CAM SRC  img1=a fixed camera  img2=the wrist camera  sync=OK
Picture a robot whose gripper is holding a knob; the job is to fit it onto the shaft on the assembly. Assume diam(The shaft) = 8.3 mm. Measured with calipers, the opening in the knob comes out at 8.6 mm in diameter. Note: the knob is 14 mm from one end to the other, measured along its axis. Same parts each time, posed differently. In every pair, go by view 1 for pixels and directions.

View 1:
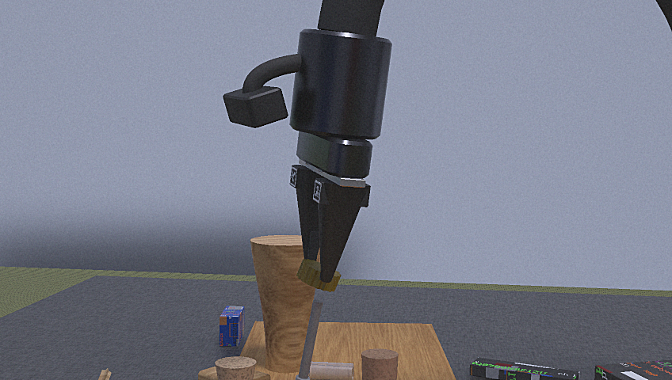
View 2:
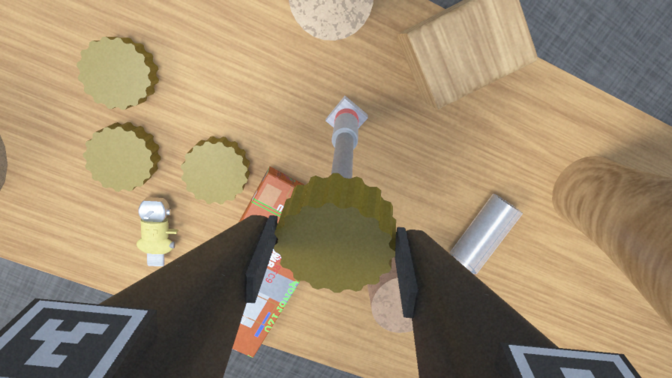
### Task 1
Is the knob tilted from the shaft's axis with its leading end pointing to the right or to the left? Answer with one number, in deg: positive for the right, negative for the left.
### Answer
-11

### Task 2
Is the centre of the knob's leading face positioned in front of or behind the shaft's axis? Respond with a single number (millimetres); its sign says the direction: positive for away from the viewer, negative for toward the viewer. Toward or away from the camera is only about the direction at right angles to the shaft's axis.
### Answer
-1

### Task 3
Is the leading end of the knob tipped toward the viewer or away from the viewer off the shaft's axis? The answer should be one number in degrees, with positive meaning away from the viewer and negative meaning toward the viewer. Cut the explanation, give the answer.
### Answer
0
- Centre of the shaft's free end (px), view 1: (318, 301)

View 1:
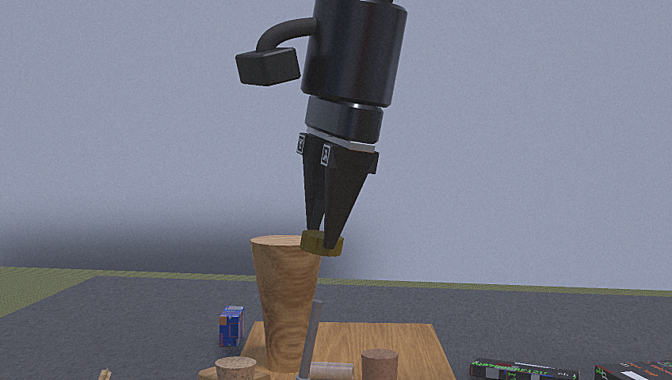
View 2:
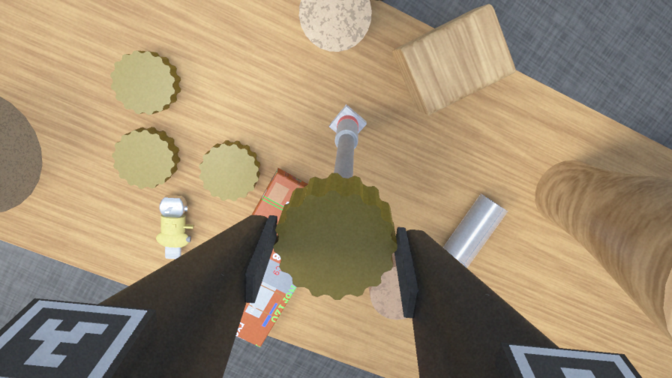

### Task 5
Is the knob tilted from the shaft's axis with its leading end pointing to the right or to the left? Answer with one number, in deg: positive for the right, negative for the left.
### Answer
1

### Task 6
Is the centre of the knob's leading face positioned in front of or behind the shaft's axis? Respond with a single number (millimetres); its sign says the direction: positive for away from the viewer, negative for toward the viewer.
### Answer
-3

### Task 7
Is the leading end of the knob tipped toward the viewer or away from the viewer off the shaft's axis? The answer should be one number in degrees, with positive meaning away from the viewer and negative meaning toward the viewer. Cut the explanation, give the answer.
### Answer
0
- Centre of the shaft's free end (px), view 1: (318, 301)

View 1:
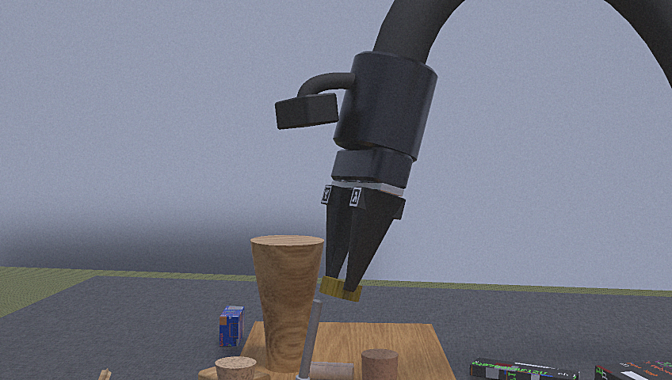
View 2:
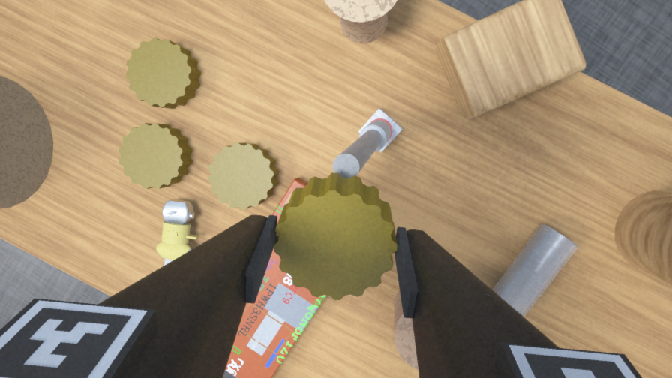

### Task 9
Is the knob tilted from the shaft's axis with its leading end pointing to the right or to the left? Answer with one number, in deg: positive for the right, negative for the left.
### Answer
-3

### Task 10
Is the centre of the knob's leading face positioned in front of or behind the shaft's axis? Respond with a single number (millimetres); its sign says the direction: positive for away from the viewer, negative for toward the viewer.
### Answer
6

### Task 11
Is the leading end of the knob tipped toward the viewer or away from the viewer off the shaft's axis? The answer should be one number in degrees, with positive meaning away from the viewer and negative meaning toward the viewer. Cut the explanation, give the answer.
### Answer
-12
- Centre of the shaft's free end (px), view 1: (318, 301)
